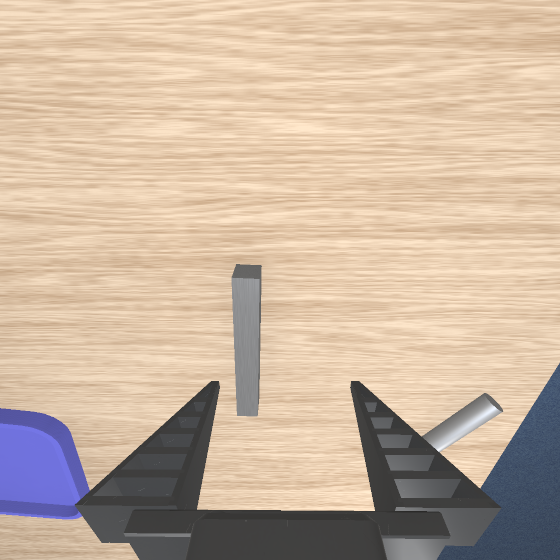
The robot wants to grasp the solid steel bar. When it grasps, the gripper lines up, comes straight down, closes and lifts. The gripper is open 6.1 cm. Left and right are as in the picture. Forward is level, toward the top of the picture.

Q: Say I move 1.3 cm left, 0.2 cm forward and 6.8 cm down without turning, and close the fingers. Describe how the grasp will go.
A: The fingers miss it, and close on air.

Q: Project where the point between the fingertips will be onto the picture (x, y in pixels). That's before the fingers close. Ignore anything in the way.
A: [264, 301]

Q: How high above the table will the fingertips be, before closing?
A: 2.3 cm

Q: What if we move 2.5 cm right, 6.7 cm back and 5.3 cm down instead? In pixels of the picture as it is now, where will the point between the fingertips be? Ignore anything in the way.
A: [317, 390]

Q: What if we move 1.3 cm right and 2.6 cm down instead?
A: [308, 345]

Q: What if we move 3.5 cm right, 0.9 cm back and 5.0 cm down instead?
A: [338, 331]

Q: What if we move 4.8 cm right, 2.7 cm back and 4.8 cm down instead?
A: [356, 354]

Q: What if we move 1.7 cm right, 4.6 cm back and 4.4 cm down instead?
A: [309, 380]

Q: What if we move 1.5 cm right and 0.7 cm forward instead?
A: [319, 373]

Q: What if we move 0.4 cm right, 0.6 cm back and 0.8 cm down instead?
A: [291, 379]

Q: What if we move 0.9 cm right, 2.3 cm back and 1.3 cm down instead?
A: [301, 395]
